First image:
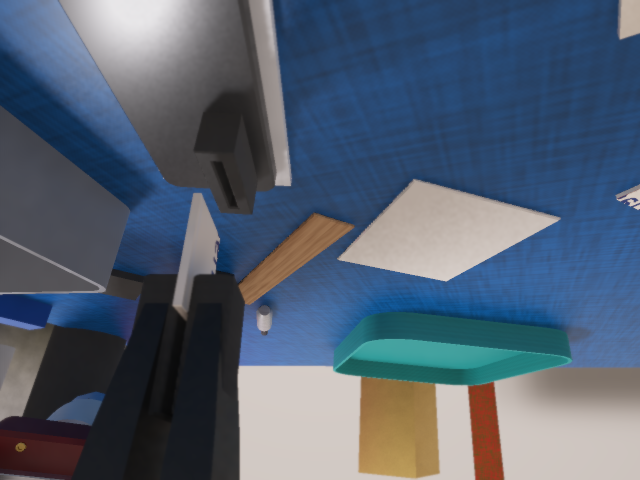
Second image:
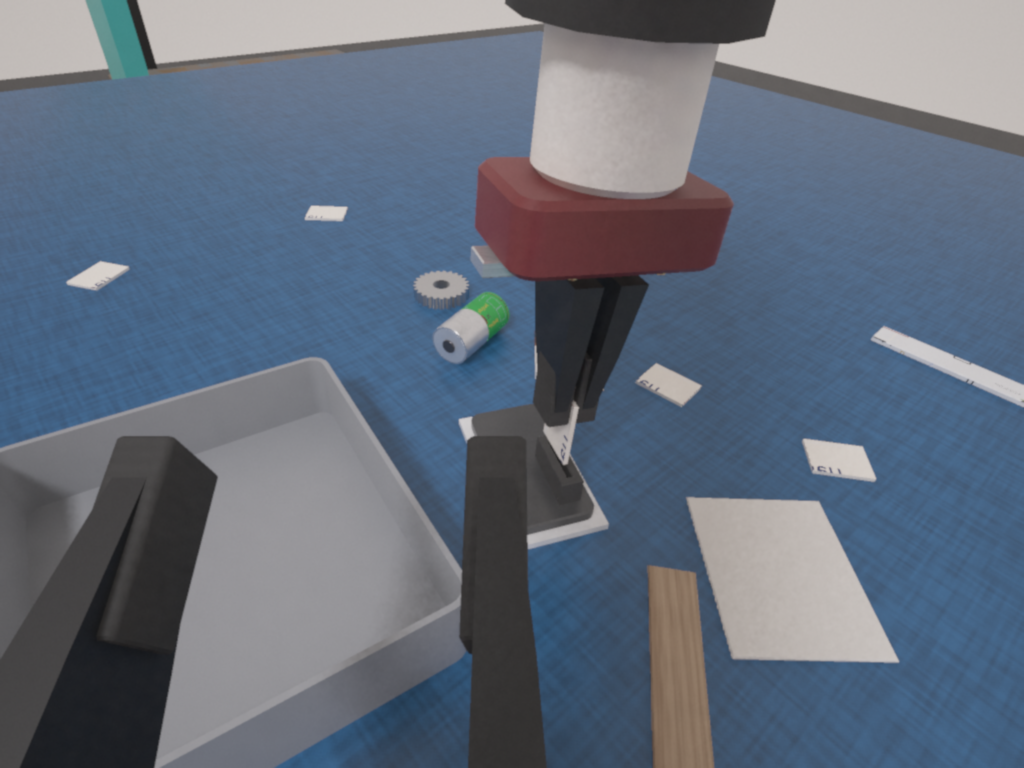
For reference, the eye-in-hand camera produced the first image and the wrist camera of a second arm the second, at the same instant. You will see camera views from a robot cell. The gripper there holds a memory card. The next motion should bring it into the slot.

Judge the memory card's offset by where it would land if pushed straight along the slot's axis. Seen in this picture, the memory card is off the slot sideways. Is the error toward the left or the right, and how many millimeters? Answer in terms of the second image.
Toward the left, 2.9 mm

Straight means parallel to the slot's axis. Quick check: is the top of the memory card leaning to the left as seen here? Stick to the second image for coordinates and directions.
No.

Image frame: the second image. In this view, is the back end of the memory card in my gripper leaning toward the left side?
No

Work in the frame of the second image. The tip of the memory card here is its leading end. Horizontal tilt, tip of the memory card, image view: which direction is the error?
Left

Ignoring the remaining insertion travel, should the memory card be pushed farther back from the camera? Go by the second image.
Yes.

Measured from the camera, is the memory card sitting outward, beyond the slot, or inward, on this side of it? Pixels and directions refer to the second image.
Inward

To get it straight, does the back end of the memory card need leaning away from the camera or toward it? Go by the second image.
Toward the camera

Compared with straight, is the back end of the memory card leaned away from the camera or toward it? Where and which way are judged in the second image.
Away from the camera

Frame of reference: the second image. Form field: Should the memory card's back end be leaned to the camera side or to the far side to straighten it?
The back end should be leaned 5° to the camera side.
